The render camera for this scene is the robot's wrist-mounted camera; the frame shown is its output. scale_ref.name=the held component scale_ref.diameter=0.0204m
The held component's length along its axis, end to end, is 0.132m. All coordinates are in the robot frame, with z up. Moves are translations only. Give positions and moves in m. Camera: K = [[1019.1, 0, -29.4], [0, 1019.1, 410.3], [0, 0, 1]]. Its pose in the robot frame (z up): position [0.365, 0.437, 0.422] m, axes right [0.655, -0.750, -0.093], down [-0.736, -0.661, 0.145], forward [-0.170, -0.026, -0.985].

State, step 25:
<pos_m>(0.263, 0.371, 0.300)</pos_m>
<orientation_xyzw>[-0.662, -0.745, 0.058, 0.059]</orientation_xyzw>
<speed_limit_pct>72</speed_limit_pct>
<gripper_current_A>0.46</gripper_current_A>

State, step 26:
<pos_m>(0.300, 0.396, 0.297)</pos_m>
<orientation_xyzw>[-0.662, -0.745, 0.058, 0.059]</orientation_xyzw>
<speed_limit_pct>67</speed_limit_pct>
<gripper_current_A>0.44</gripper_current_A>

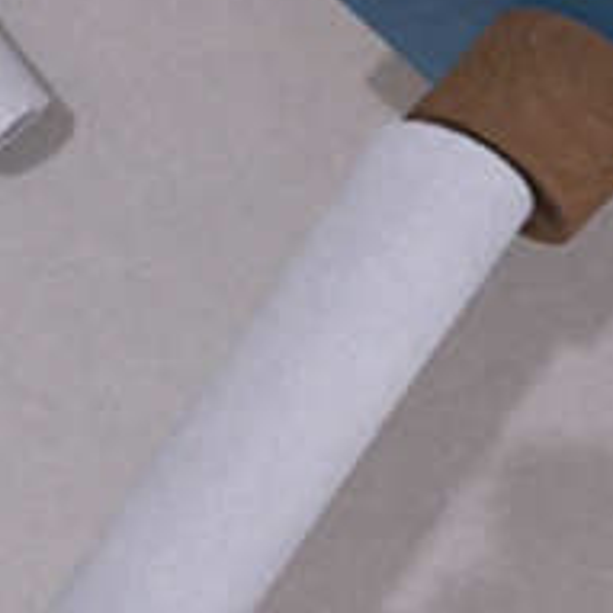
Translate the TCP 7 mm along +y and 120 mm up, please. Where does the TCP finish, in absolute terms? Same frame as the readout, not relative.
(0.300, 0.403, 0.417)

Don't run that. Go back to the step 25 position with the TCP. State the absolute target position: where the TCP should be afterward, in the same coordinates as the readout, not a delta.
(0.263, 0.371, 0.300)
